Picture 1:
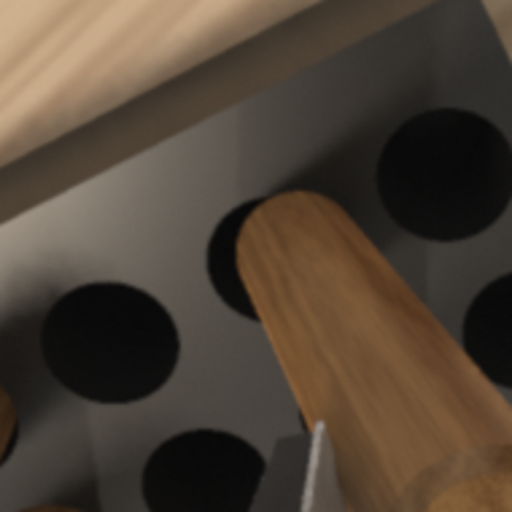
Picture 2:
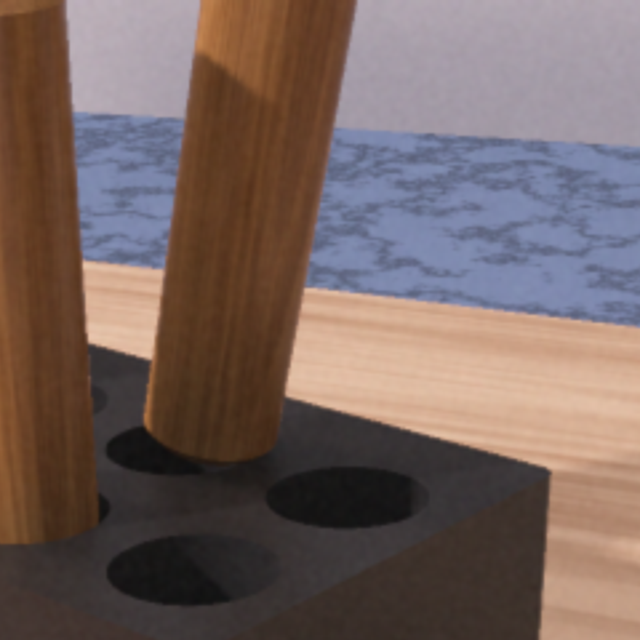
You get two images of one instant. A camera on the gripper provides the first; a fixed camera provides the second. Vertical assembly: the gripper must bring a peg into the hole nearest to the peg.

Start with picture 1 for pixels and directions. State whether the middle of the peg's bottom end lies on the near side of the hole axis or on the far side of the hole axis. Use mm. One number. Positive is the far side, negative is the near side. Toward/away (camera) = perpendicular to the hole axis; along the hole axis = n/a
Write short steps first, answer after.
Picture 1: tip at (296, 248), hole at (276, 261)
Picture 2: tip at (209, 439), hole at (182, 446)
Let g be the gap along the axis, d the offset away from picture 1's camera, and s the offset to the right in picture 1
s ≈ 2.9 mm
In picture 1 it looks -2.3 mm out along the axis: 0.38 g + 0.93 d - 0.02 s = -2.3
In picture 2 it looks 0.9 mm out along the axis: 0.94 g - 0.08 d - 0.34 s = 0.9
Solving: g = 1.7 mm, d = -3.1 mm
So: -3.1

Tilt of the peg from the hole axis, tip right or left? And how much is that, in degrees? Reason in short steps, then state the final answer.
Tip at (296, 248)
50 mm back along its center line: (360, 350)
If it were straight, that would be at (286, 401)
The difference has a component of 69.5 px right
At about 8.37 px/mm, that's 69.5 / 8.37 = 8.3 mm
Its back end leans asin(8.3 / 50) = 10° that way, so its tip points left
So: Left, 10°

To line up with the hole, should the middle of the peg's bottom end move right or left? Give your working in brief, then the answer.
Tip at (296, 248), hole at (276, 261)
Gap along the axis ≈ 1.8 mm
Pushed straight in, it lands at (296, 244)
Its miss has a component of 18.8 px right
Scale that way ≈ 6.48 px/mm
Offset = 18.8 / 6.48 = 2.9 mm
So: Left

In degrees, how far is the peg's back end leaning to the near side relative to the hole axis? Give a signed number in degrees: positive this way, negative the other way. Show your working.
Tip at (296, 248)
50 mm back along its center line: (360, 350)
If it were straight, that would be at (286, 401)
The difference has a component of 51.1 px to the near side
At about 7.46 px/mm, that's 51.1 / 7.46 = 6.8 mm
Its back end leans asin(6.8 / 50) = 8° that way, so its tip points to the far side
So: 8
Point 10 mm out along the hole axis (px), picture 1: (273, 286)
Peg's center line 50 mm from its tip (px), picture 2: (268, 69)
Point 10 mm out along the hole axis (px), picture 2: (179, 376)
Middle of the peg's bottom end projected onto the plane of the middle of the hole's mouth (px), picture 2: (209, 451)

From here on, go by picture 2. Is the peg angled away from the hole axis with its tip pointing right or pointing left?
Left

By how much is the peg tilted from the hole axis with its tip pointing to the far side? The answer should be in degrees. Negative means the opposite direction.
8

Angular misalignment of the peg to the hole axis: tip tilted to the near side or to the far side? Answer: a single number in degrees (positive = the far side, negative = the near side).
8
